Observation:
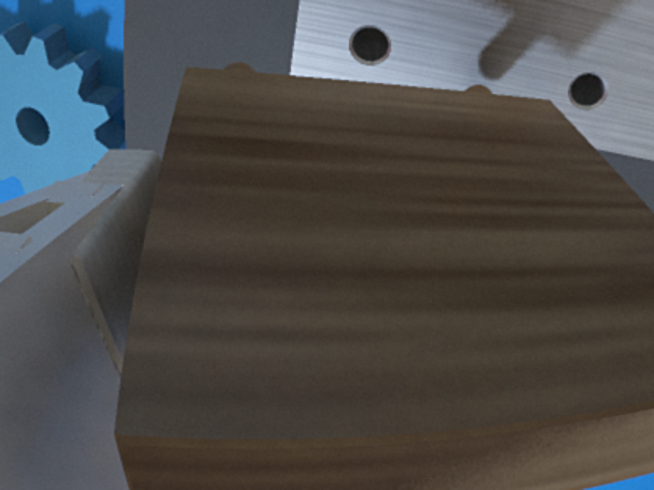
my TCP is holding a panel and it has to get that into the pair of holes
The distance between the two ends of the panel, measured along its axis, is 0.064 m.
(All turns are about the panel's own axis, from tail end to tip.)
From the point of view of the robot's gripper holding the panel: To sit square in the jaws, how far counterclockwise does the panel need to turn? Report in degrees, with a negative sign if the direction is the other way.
+12

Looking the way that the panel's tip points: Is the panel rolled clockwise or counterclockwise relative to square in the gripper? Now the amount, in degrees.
Clockwise, 12 degrees
